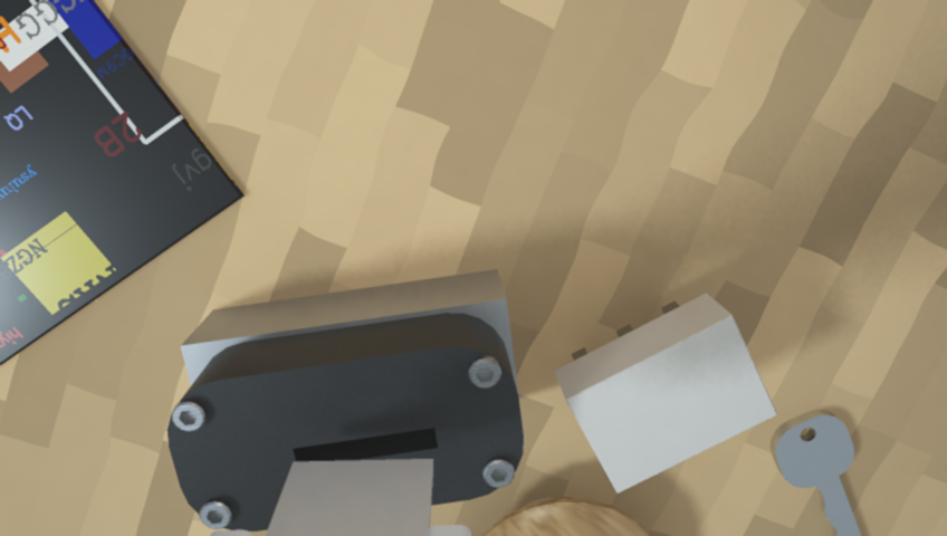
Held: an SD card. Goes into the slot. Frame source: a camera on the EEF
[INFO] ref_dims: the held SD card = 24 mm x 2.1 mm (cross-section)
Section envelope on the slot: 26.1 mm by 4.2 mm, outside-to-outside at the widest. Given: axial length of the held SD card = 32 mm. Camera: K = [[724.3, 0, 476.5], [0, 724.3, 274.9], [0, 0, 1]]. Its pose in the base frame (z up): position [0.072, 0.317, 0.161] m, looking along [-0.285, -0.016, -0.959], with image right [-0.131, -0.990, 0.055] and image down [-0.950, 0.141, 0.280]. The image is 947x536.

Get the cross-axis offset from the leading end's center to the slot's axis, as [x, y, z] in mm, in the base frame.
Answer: [-1.2, 0.6, 0.0]

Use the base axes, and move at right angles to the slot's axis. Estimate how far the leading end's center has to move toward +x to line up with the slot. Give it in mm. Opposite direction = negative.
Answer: -1.2

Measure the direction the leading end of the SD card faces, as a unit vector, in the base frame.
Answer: [0.06, -0.04, -1.00]

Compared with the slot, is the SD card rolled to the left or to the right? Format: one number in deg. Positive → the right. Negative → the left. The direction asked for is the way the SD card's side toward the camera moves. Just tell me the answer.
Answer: 7

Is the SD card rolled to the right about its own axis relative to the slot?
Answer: Yes

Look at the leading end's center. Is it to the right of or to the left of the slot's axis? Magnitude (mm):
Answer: Right, 0.1 mm

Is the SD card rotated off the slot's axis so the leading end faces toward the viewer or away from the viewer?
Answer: Toward

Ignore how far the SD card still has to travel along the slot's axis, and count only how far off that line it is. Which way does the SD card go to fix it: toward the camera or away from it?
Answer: Away from the camera, 1.4 mm.

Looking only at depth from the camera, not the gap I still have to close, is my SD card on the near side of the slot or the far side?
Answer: It's on the near side.
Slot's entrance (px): (365, 448)
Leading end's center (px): (363, 464)
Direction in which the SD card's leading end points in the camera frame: [-0.02, -0.34, 0.94]
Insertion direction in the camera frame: [-0.06, -0.28, 0.96]
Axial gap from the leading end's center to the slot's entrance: 7.9 mm
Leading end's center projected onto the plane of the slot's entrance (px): (367, 441)
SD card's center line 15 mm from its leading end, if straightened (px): (354, 516)
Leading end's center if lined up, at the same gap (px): (361, 471)
